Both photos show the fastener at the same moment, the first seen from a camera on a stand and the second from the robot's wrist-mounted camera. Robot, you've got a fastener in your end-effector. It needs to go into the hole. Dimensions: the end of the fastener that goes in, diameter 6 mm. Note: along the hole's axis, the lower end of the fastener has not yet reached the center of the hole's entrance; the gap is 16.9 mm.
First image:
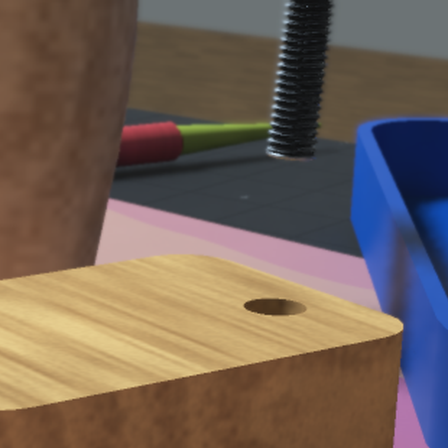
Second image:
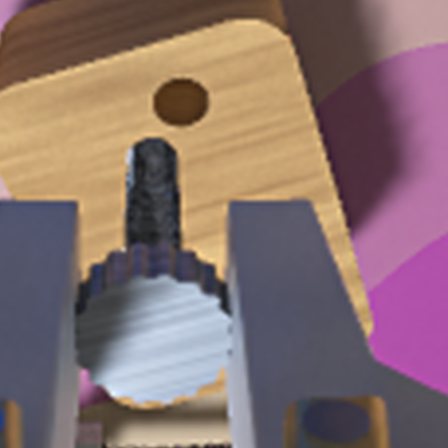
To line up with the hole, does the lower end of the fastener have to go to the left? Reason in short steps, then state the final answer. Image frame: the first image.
Tip at (290, 156), hole at (275, 306)
Gap along the axis ≈ 16.9 mm
Pushed straight in, it lands at (281, 296)
Its miss has a component of 5.9 px to the right
Scale that way ≈ 8.56 px/mm
Offset = 5.9 / 8.56 = 0.7 mm
Answer: yes

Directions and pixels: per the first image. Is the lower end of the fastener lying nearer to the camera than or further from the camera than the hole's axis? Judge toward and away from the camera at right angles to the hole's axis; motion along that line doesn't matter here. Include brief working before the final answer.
The first image: tip at (290, 156), hole at (275, 306)
The second image: tip at (152, 158), hole at (181, 102)
Let g be the gap along the axis, d the offset away from the first image's camera, and s the offset to the right in the first image
s ≈ 0.7 mm
In the first image it looks 17.5 mm out along the axis: 0.96 g + 0.27 d = 17.5
In the second image it looks -3.8 mm across the axis (right is positive): -0.88 d + 0.48 s = -3.8
Solving: g = 16.9 mm, d = 4.7 mm
Answer: further

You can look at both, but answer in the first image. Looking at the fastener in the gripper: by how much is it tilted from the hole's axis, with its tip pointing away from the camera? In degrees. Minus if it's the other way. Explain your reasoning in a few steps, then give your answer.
If it were straight, the fastener would be seen about 79° from end-on
It's seen about 82° from end-on
Its tail end leans 82 - 79 = 3° further from the camera, so its tip points nearer to the camera
Answer: -3
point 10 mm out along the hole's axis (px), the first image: (280, 223)
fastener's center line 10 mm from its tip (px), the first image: (301, 70)
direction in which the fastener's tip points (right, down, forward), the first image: [-0.09, 0.95, 0.29]
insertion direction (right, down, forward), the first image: [-0.01, 0.94, 0.33]
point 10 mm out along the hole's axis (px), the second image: (185, 144)
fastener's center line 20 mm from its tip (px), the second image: (152, 253)
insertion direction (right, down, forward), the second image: [-0.03, -0.40, 0.92]
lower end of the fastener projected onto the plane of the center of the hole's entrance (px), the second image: (149, 86)

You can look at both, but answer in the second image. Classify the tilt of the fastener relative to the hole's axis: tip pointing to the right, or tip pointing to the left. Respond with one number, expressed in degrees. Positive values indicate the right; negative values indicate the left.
1
